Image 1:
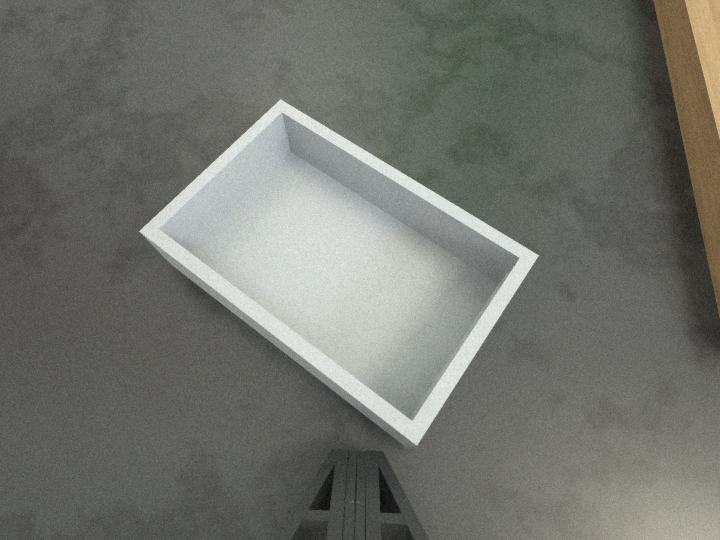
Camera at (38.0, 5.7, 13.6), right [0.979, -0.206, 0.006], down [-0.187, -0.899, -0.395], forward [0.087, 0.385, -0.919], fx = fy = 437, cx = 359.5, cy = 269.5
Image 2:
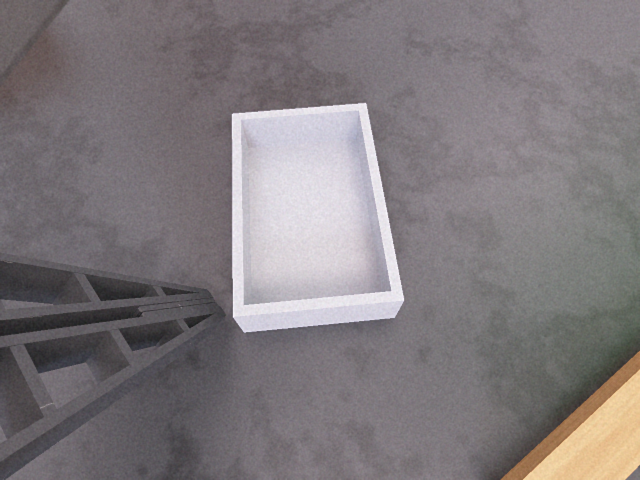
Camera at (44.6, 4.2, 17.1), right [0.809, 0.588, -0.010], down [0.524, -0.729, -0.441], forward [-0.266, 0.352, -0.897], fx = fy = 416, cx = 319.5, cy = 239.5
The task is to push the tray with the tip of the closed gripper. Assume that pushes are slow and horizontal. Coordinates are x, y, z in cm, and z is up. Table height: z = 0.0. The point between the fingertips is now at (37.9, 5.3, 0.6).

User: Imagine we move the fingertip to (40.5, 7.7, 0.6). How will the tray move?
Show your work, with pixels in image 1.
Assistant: The push goes from (356, 472) to (425, 366).
In image 1, it goes mostly up.
The center of mass is at (339, 264).
The push's line passes right of the center of mass.
Pushing up, right of the center of mass, turns it counterclockwise.
Answer: It slides, and turns counterclockwise by about 20° (seen from above).

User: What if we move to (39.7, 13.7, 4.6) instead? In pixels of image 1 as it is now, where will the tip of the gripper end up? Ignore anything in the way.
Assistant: (356, 118)
